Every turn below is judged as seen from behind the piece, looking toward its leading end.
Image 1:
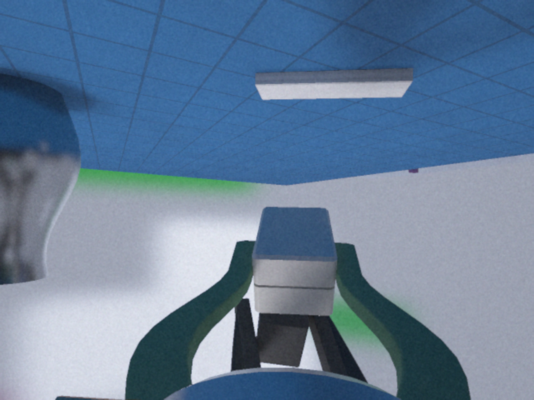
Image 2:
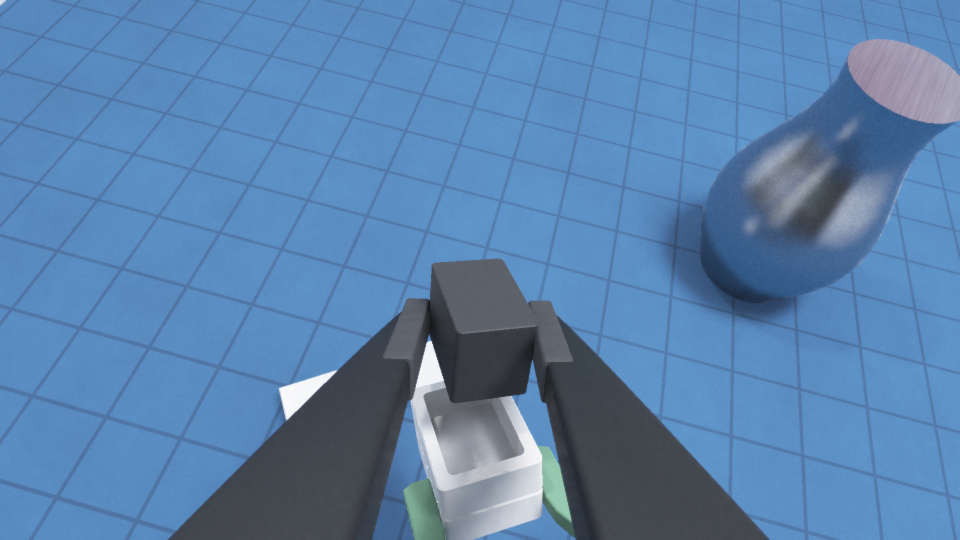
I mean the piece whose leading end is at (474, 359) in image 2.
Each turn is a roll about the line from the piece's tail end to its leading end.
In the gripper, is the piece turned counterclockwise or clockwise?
counterclockwise
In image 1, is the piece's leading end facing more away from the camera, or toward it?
toward
